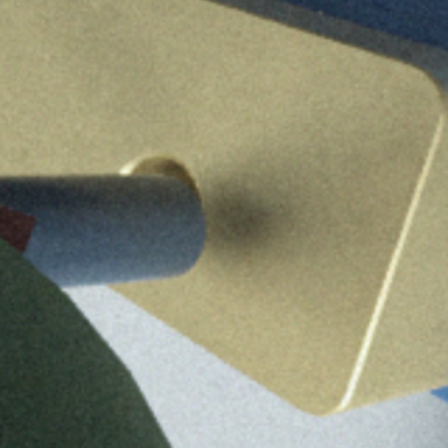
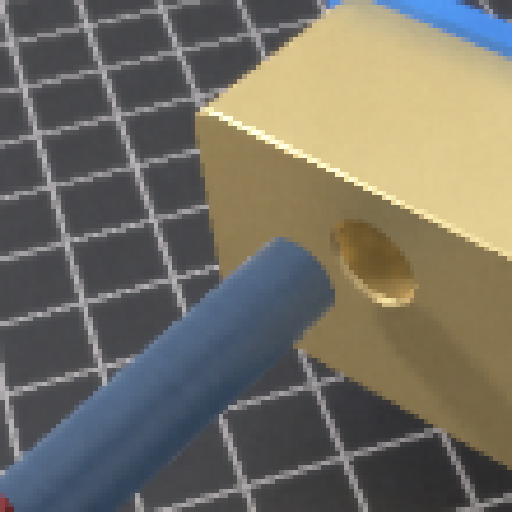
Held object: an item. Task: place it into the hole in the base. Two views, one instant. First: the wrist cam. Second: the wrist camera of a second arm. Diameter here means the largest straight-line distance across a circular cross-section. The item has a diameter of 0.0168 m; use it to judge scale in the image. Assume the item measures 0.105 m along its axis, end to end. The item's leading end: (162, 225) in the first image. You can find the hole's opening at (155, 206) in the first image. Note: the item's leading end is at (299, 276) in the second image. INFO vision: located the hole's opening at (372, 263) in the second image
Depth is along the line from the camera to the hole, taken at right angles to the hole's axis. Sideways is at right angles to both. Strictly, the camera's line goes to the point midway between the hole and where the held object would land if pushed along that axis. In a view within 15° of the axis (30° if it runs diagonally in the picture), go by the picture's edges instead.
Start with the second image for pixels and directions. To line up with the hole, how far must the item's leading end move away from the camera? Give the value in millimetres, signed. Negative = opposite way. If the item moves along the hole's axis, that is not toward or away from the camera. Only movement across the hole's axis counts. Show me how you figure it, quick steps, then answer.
The second image: tip at (299, 276), hole at (372, 263)
The first image: tip at (162, 225), hole at (155, 206)
Let g be the gap along the axis, d the offset away from the second image's camera, and s the offset downward in the second image
s ≈ -7.2 mm
In the second image it looks 11.2 mm out along the axis: 0.84 g + 0.54 d + 0.01 s = 11.2
In the first image it looks -0.8 mm out along the axis: 0.62 g - 0.67 d + 0.4 s = -0.8
Solving: g = 9.7 mm, d = 5.8 mm
Final answer: -5.8
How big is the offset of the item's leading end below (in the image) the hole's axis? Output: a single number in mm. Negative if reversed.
-7.2
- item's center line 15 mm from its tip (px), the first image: (100, 228)
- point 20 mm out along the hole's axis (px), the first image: (77, 208)
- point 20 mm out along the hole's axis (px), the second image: (301, 330)
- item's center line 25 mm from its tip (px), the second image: (205, 362)
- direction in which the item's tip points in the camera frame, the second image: [0.61, -0.58, 0.54]
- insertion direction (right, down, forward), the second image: [0.61, -0.58, 0.54]
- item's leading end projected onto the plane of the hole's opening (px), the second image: (333, 245)
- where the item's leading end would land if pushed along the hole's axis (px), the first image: (198, 224)
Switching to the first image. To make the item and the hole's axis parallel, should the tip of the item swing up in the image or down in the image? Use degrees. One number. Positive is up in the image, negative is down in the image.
0
